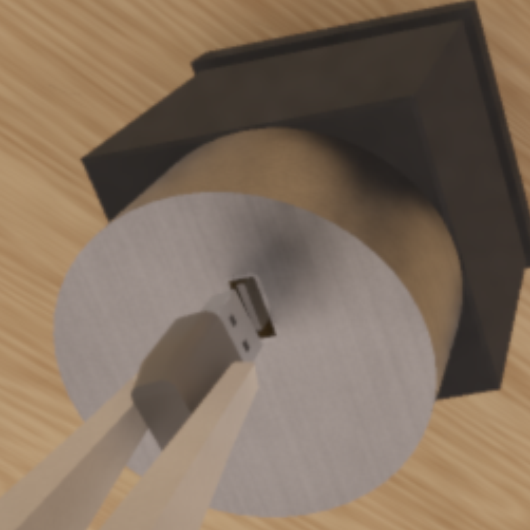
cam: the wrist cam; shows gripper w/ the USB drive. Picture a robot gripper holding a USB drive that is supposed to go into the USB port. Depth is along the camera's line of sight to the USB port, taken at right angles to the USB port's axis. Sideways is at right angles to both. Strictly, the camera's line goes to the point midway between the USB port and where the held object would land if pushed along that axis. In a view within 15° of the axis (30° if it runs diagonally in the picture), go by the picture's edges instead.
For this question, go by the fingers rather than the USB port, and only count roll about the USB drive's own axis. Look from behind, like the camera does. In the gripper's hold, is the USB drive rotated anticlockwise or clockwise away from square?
It's rotated anticlockwise by 17 degrees.
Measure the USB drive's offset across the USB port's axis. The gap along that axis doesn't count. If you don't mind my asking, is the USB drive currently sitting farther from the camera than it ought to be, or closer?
farther
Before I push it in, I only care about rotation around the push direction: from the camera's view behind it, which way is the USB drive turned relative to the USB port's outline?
Counterclockwise
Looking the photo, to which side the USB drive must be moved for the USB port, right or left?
Right
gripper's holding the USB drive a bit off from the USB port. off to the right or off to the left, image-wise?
to the left
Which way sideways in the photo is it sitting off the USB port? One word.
left
